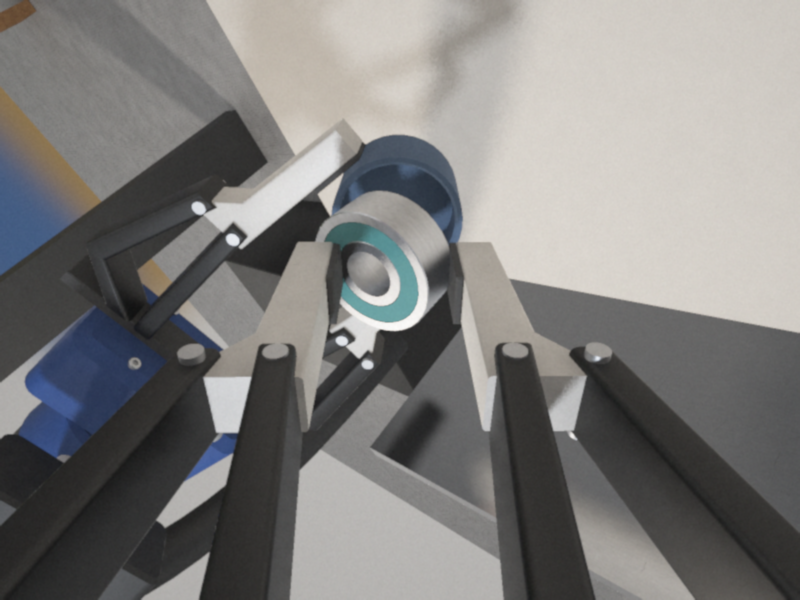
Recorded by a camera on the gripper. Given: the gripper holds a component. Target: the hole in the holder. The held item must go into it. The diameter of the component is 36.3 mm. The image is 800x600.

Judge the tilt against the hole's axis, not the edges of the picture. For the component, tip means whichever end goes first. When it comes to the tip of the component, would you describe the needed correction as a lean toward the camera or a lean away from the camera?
Away

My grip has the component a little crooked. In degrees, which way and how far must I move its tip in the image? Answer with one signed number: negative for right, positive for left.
30°

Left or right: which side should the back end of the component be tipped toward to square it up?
Right

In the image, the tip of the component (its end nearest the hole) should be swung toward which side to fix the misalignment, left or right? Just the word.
left
